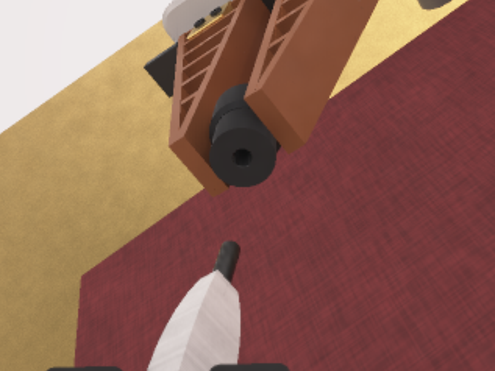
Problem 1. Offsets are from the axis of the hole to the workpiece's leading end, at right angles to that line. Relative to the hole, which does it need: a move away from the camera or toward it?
toward
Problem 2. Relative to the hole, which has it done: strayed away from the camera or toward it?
away
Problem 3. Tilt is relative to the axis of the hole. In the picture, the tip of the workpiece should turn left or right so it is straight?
left
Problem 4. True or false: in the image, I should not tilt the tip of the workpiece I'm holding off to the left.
False
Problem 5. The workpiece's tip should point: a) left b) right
a
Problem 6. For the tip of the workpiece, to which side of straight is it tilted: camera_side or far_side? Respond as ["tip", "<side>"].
["tip", "camera_side"]
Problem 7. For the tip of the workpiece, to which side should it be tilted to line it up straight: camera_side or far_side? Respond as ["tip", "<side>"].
["tip", "far_side"]
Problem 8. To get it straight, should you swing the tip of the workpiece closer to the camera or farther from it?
farther
